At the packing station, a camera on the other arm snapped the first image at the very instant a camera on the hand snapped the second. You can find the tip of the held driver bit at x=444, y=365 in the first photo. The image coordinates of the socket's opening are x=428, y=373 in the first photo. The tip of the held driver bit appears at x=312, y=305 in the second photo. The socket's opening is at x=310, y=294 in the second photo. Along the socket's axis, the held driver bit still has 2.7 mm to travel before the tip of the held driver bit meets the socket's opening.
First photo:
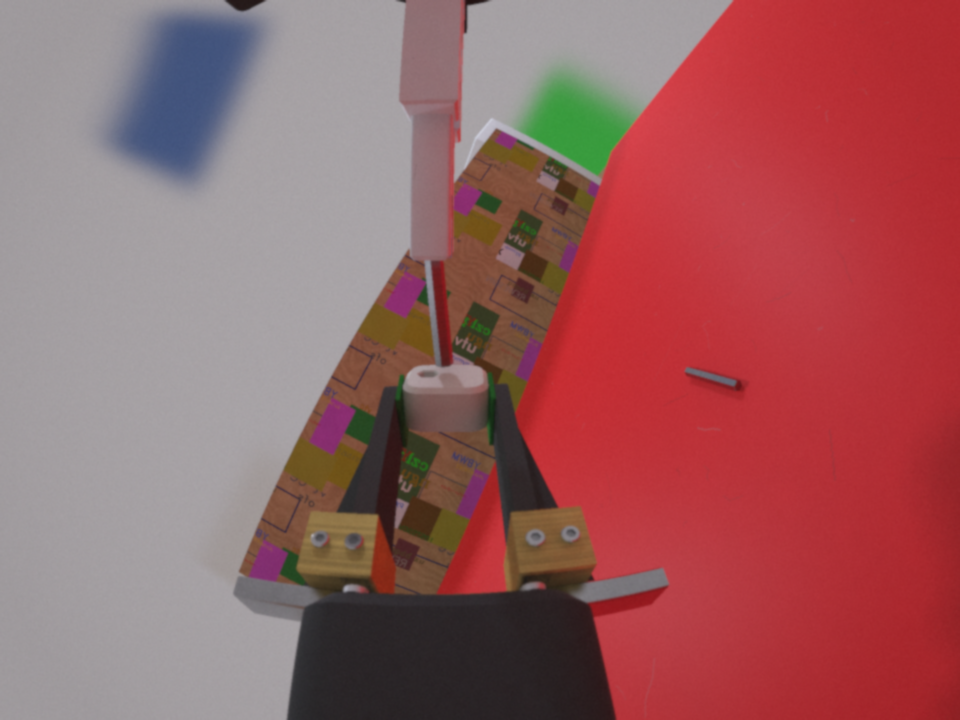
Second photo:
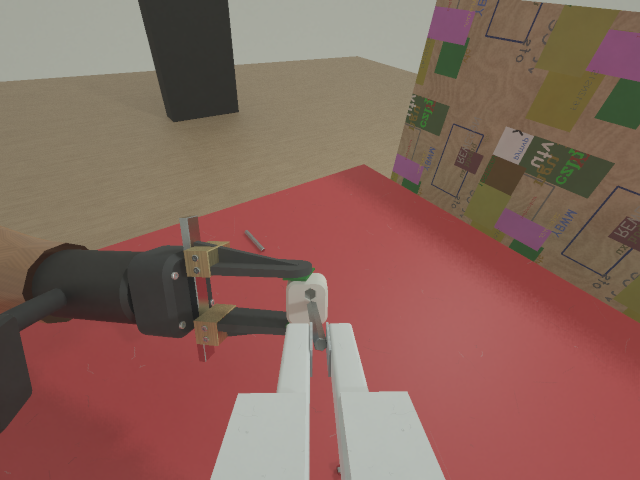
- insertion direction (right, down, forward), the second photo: [-0.02, -0.25, 0.97]
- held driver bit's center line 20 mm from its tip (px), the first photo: x=439, y=310

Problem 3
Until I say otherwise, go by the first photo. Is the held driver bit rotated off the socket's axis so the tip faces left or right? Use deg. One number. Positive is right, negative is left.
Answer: 4.7

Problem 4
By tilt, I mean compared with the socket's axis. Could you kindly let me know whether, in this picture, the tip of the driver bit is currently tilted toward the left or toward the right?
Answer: The tip is tilted toward the right.
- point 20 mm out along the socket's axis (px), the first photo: x=426, y=319
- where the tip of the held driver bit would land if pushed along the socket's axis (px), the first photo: x=445, y=372
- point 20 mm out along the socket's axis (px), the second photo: x=310, y=309
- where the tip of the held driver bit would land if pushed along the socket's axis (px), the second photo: x=311, y=303

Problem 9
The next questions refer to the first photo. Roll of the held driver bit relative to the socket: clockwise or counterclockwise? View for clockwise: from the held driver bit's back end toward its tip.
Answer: counterclockwise

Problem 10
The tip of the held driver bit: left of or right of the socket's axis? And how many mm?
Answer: 6.2 mm right

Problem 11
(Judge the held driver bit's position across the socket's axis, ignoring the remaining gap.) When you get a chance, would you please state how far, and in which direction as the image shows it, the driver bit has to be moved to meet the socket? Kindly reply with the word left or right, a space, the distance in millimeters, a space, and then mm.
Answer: left 6.2 mm
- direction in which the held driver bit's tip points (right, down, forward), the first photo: [0.08, 0.96, 0.25]

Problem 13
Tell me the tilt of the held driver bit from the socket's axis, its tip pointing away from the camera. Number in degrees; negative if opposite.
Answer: -4.6

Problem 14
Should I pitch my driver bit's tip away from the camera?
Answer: Yes.

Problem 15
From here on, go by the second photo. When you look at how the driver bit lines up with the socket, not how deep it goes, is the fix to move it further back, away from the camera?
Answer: No
